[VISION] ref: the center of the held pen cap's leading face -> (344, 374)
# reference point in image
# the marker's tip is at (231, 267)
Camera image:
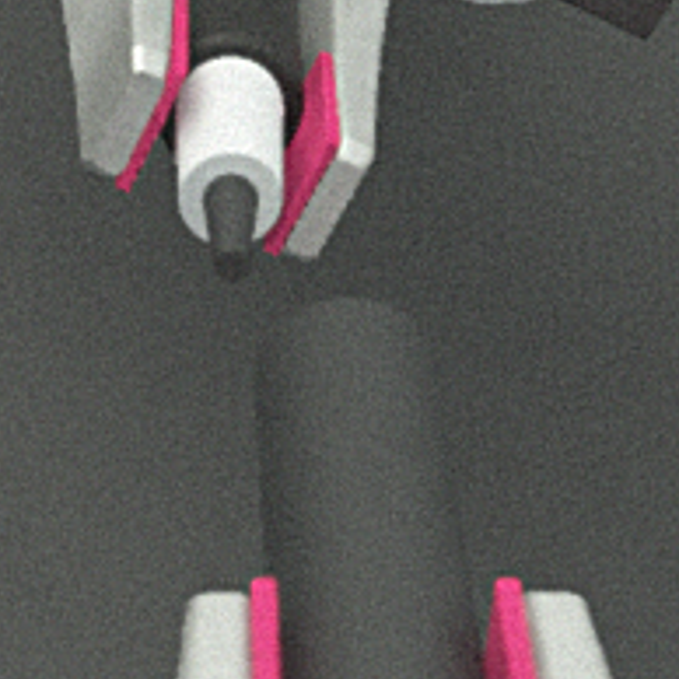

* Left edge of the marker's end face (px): (213, 268)
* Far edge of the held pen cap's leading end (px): (346, 447)
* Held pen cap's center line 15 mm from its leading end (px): (359, 517)
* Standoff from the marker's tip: 26 mm
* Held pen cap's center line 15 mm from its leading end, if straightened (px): (356, 517)
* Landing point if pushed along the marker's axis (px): (327, 172)
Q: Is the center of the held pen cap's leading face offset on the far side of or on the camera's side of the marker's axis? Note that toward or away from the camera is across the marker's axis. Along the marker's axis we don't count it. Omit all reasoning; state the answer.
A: Camera's side
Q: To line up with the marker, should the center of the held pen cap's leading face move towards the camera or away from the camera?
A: Away
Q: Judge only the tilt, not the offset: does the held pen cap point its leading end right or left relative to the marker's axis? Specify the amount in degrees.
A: 1 degree left
